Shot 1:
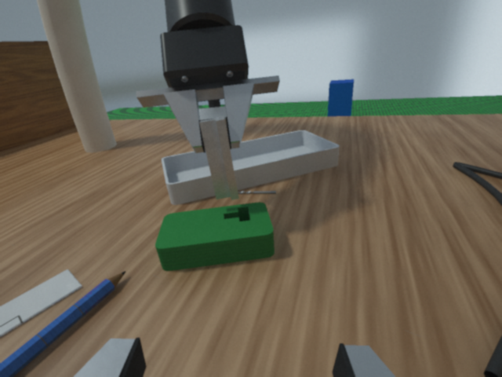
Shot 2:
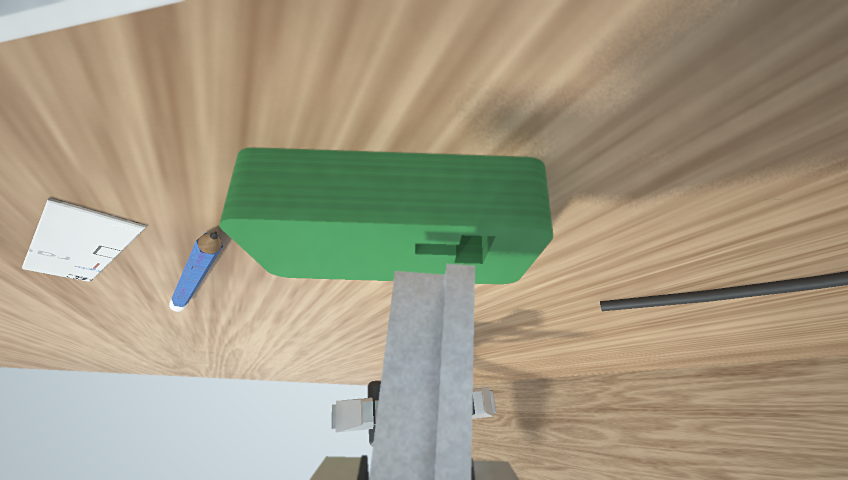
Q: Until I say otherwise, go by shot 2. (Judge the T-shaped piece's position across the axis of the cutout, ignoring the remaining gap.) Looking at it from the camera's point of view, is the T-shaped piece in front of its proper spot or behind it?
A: front
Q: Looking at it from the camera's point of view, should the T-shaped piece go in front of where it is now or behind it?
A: behind
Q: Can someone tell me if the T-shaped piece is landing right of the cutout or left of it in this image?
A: It's landing left of it.
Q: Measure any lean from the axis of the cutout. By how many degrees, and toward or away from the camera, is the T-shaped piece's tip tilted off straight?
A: 4.6 degrees, away from the camera.
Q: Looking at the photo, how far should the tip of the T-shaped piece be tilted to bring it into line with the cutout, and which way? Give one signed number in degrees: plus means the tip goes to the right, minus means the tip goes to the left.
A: -2.9°
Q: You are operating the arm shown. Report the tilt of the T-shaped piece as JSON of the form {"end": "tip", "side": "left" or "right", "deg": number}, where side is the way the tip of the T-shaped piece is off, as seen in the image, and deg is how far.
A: {"end": "tip", "side": "right", "deg": 2.9}
